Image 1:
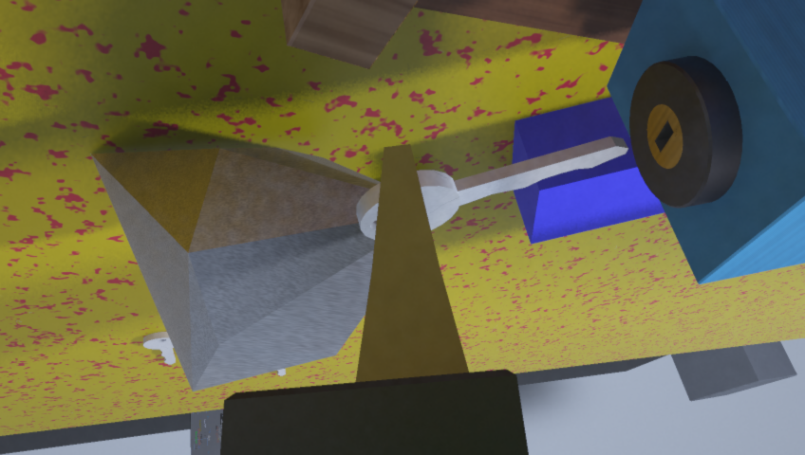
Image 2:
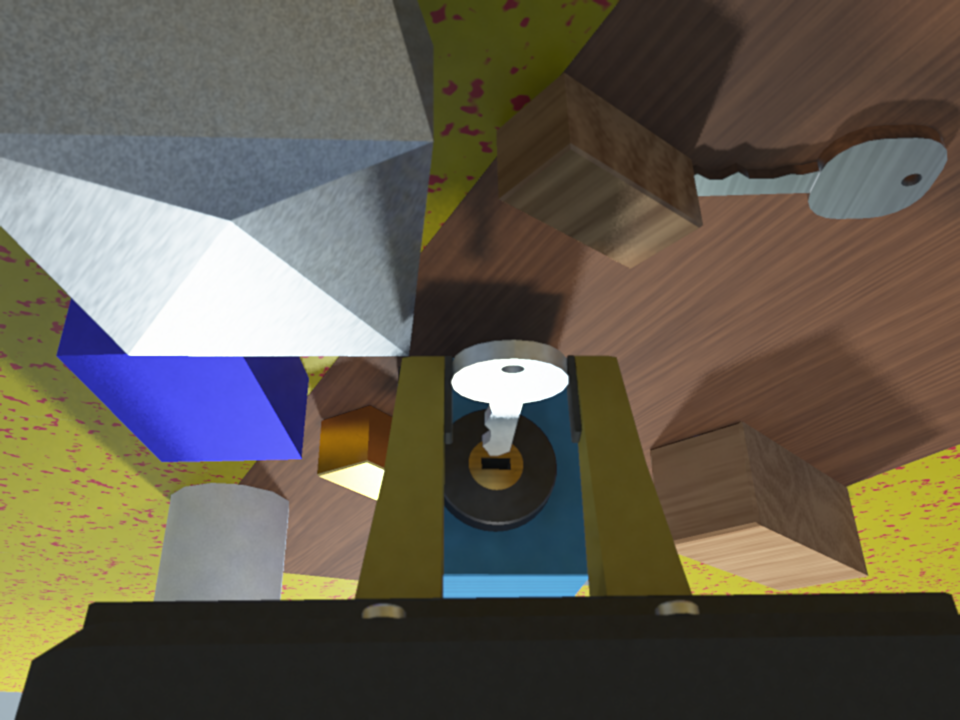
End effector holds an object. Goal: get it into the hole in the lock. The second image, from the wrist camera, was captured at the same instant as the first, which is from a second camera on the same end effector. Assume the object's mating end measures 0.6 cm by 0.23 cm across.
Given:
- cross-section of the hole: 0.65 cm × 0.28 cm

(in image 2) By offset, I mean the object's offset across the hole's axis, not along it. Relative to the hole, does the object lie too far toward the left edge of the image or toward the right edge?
It lies too far toward the left edge.

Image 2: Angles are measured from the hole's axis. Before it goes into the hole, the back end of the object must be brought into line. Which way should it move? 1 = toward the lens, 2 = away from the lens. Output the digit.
2
